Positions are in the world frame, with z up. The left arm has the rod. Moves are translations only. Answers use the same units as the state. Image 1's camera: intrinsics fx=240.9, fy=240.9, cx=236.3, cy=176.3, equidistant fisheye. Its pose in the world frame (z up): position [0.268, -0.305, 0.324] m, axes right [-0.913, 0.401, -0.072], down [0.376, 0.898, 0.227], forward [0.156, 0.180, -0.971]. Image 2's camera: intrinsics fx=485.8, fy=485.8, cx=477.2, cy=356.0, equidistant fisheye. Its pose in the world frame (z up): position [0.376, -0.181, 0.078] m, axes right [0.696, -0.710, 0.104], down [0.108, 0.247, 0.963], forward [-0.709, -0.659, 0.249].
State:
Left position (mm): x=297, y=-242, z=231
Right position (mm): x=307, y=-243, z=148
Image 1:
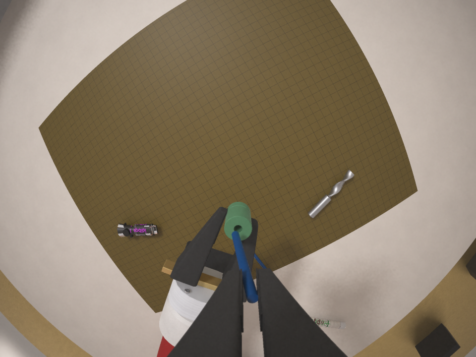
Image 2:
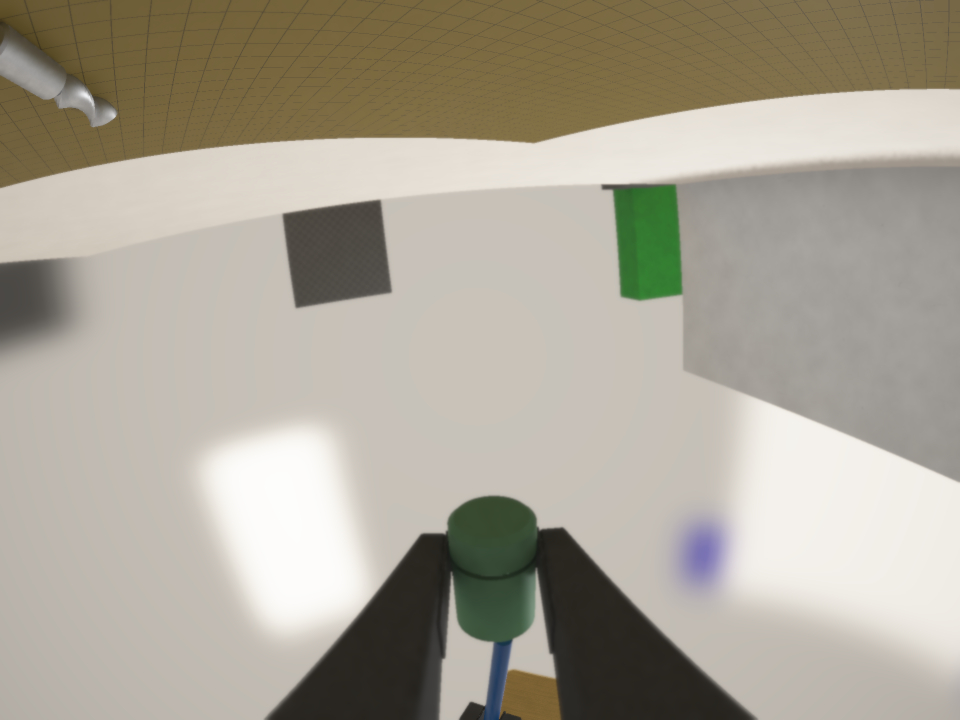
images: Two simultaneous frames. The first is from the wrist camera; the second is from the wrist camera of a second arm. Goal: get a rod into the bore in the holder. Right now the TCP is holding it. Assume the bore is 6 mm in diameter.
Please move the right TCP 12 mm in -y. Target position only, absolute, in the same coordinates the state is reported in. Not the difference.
x=307, y=-255, z=148

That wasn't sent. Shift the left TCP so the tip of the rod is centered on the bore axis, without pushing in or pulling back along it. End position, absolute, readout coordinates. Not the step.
x=296, y=-241, z=231
